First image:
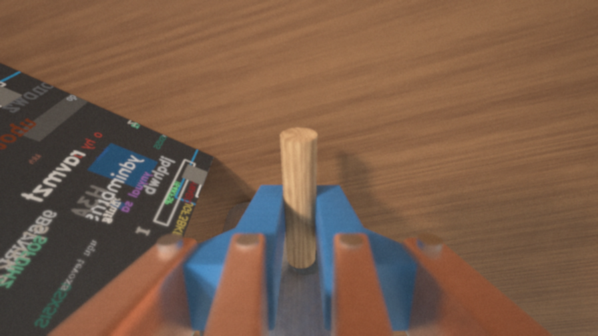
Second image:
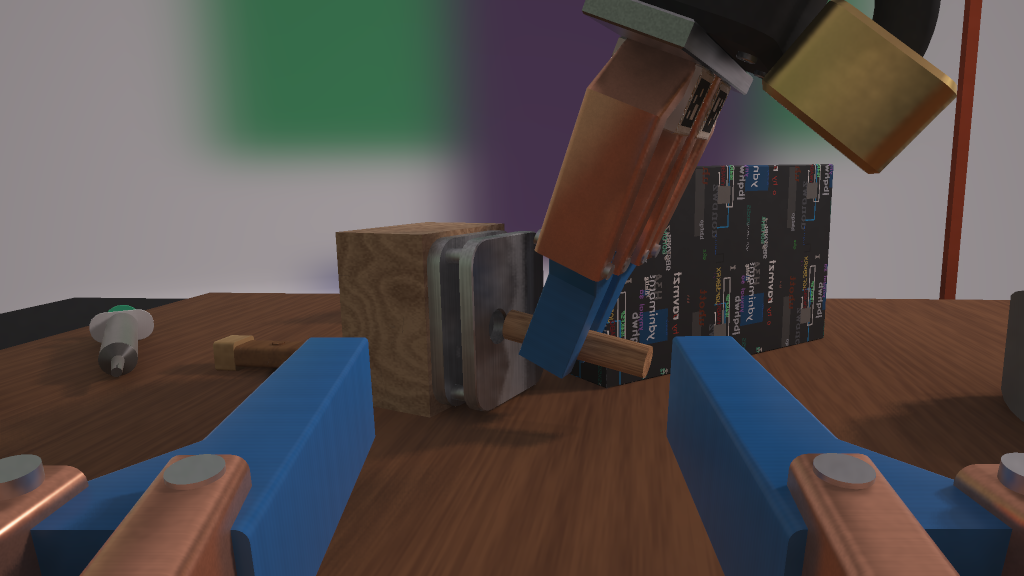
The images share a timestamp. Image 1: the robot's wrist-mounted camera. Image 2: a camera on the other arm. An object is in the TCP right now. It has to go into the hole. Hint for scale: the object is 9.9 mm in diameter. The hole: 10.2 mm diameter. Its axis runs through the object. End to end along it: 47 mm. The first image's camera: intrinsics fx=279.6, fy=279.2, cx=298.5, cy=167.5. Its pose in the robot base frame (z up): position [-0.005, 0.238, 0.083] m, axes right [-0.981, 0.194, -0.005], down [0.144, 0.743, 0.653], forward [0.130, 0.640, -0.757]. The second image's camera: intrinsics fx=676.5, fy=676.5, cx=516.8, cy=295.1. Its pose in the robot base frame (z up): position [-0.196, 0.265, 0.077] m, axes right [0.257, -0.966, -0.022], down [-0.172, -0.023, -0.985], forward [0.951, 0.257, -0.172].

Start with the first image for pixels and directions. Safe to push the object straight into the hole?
No. Swing the object's rear end 6° to the right and 10° nearer to the camera, pivoting on its tip. Move the object 2 mm to the right and 1 mm further from the camera. Then push it straight in.

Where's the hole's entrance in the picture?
(306, 260)

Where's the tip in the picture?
(301, 256)

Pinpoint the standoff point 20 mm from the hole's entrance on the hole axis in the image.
(311, 226)

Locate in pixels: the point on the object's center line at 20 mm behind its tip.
(300, 212)

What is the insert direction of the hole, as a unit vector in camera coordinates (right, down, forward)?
[-0.07, 0.76, 0.65]

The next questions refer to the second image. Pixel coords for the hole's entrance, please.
(498, 326)

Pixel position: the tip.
(509, 324)

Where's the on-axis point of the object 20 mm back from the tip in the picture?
(566, 339)

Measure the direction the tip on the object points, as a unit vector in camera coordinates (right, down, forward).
[-0.90, -0.23, 0.38]

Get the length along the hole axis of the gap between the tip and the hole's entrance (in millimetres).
3 mm

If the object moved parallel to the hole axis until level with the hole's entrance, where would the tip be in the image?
(501, 323)

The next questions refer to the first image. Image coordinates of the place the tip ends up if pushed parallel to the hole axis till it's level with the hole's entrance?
(300, 261)
